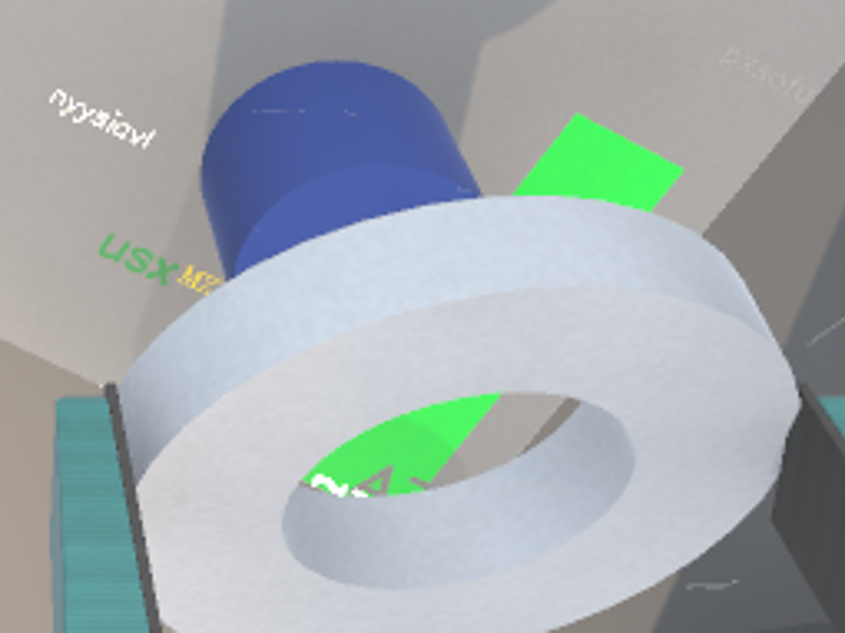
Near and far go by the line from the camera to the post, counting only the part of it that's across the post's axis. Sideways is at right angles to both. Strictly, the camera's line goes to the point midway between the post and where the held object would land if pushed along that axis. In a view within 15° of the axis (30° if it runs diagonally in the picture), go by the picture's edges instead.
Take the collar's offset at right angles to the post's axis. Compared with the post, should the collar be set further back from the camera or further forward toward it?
Further back
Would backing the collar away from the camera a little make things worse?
No
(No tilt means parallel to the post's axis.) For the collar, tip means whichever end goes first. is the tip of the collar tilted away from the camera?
no
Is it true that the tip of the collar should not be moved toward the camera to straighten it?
Yes
